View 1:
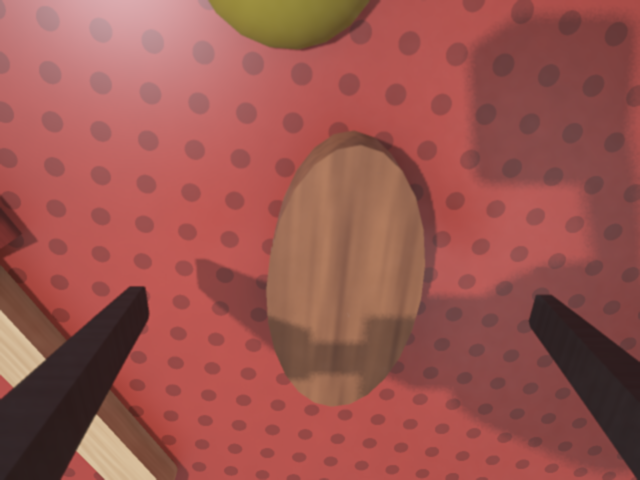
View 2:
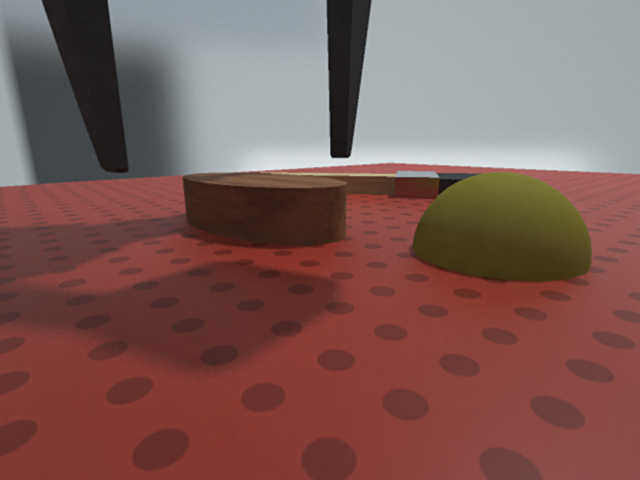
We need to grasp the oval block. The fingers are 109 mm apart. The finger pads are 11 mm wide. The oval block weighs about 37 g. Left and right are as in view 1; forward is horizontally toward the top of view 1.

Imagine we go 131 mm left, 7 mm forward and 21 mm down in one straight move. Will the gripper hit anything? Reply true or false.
true
